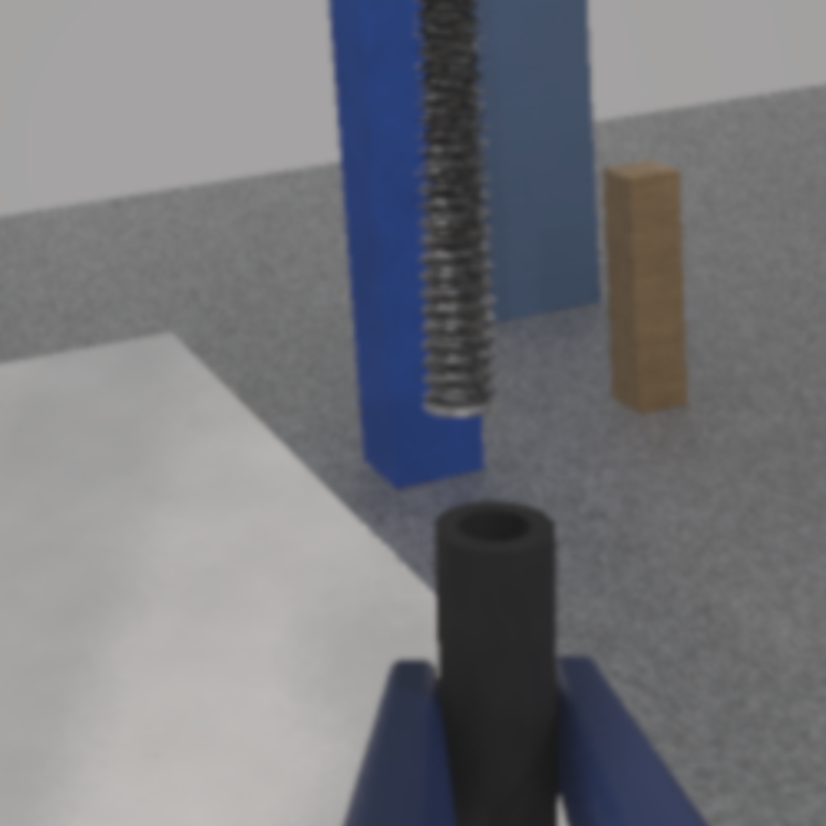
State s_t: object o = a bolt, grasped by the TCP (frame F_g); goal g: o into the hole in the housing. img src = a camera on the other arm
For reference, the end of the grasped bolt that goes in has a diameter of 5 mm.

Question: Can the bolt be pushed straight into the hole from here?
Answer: No. Swing the bolt's rear end 9° toward the viewer, pivoting on its tip. Move the bolt 2.1 mm to the right and 8.4 mm away from the viewer. Then guide it straight in.
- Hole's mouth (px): (494, 525)
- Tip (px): (461, 409)
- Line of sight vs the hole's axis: 65°
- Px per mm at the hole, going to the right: 14.0
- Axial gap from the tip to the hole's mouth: 12.1 mm
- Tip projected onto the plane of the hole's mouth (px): (465, 578)
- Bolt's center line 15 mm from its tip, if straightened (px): (456, 188)
